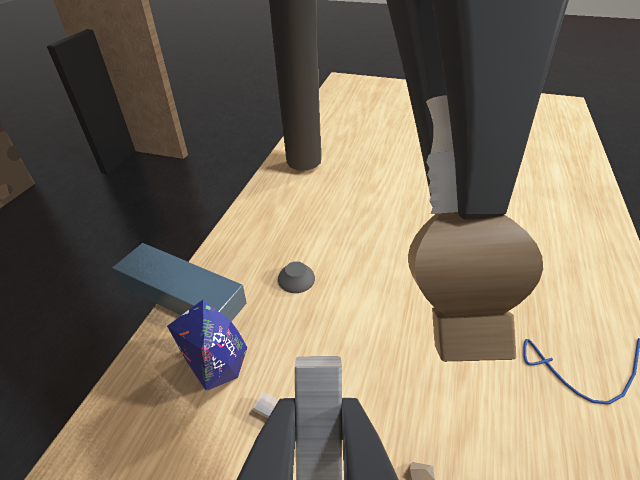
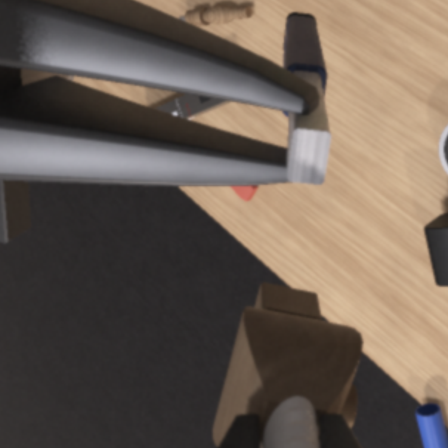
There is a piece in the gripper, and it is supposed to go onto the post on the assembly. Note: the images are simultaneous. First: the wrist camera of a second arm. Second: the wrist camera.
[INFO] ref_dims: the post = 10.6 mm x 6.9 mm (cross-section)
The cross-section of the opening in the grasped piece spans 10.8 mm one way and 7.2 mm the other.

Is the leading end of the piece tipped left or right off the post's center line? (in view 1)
Right
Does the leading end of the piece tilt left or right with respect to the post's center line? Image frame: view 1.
Right
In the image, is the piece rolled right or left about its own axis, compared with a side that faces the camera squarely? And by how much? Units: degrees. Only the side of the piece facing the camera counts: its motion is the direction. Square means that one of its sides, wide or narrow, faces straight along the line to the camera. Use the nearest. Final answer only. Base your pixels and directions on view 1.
Right, 11.0°
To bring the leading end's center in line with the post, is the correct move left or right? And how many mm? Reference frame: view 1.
Left, 34.5 mm
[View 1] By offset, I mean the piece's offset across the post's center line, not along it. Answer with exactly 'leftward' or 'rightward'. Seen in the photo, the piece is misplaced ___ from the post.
rightward
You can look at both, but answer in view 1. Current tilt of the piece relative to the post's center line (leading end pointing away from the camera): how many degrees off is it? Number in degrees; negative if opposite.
-1.9
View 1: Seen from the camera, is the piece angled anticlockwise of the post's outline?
No
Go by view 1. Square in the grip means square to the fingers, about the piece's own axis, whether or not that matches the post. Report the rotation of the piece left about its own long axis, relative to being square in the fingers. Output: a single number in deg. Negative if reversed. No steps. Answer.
15.2
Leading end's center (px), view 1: [472, 352]
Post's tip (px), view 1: [318, 361]
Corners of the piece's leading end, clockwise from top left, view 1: [434, 345], [501, 343], [517, 360], [441, 362]
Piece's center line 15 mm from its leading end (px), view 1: [468, 286]
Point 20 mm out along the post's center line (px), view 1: [317, 275]
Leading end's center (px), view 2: [280, 319]
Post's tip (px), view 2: [309, 157]
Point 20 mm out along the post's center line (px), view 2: [312, 206]
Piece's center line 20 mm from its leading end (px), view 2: [285, 384]
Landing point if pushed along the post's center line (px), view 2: [281, 311]
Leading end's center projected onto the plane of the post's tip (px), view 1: [472, 363]
